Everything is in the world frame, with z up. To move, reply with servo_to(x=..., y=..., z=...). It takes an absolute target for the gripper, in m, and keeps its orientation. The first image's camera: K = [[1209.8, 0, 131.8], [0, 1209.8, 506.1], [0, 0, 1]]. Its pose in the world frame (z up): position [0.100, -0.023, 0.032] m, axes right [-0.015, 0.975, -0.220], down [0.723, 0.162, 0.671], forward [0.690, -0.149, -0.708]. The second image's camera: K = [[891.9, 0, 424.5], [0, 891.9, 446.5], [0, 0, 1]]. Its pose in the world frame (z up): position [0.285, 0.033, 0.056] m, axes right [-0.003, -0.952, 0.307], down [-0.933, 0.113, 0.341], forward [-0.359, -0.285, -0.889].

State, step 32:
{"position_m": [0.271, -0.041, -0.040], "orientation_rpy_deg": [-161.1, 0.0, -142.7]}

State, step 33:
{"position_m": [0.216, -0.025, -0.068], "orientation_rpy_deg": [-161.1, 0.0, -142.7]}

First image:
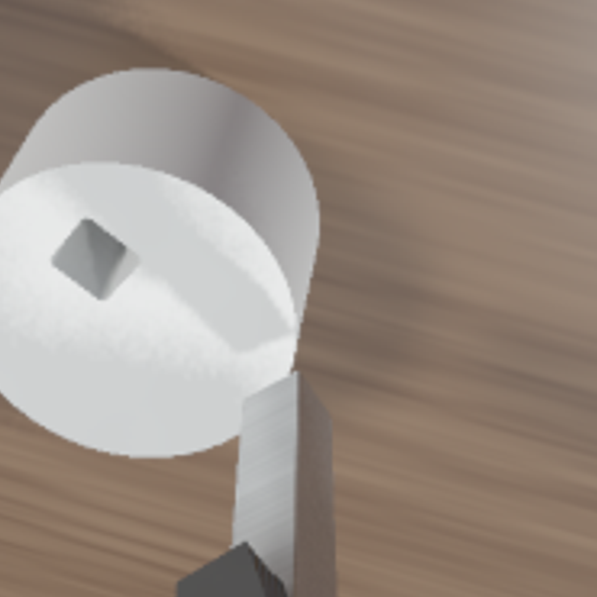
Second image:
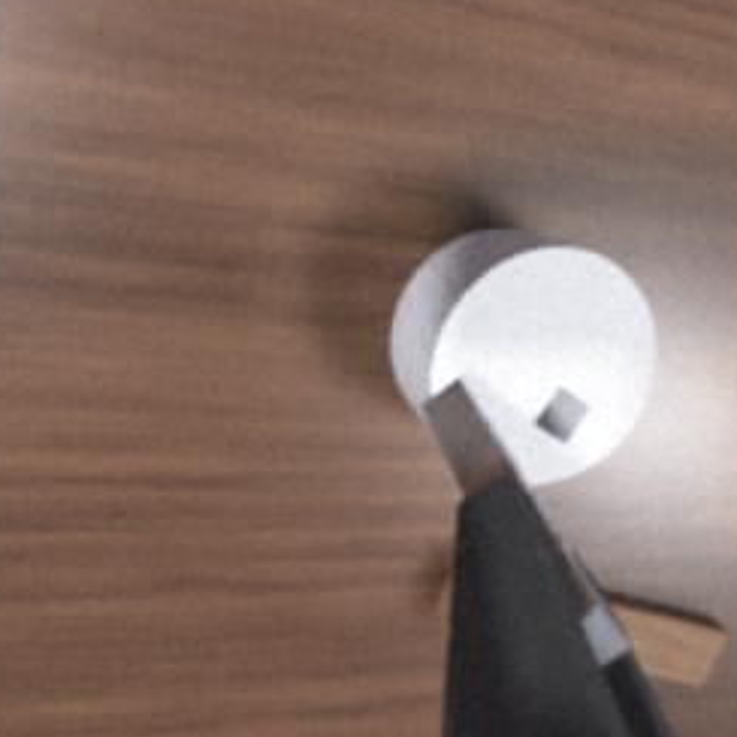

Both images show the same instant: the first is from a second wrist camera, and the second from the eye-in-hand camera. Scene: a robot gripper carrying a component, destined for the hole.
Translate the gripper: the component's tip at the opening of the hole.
servo_to(x=0.204, y=-0.061, z=-0.085)
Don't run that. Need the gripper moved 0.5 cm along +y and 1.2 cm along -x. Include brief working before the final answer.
Now at [0.216, -0.025, -0.068]
Move by [-0.012, 0.005, 0.000]
x: 0.216 - 0.012 = 0.204
y: -0.025 + 0.005 = -0.020
z: -0.068 + 0.000 = -0.068
Answer: servo_to(x=0.204, y=-0.020, z=-0.068)
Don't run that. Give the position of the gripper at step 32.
[0.271, -0.041, -0.040]
